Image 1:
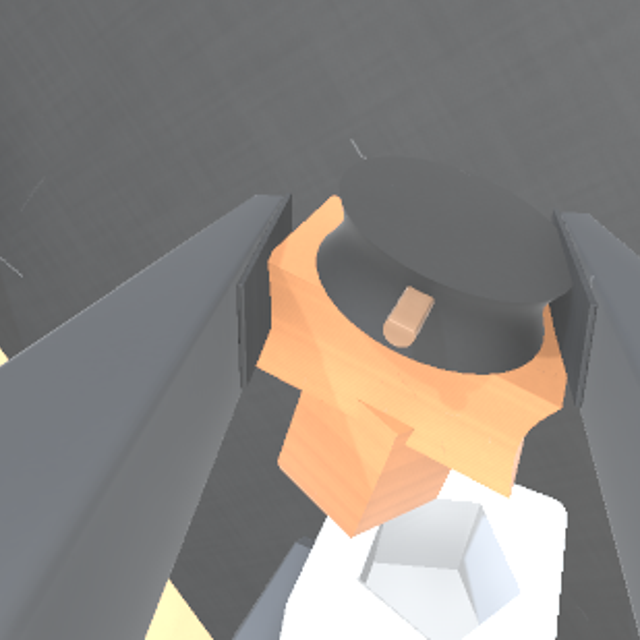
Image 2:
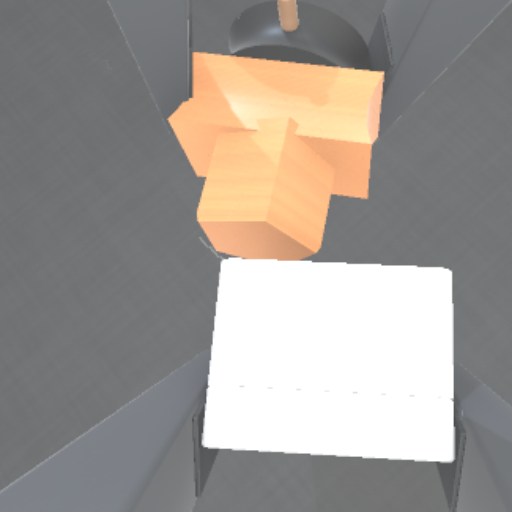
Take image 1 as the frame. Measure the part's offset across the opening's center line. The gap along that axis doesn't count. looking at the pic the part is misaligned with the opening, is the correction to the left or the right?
to the right

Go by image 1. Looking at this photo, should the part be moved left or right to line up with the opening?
It should be moved right.

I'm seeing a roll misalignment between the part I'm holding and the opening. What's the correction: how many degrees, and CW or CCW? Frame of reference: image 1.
2° CCW

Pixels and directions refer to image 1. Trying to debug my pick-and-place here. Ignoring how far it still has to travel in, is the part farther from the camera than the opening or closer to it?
Farther

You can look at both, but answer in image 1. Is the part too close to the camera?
No.

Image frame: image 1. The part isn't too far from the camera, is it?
Yes, it is.

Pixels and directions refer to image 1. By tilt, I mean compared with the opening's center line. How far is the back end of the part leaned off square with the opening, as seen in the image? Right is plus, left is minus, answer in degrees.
7°

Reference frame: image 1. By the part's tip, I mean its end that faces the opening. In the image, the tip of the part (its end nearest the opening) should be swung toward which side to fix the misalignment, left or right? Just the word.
right
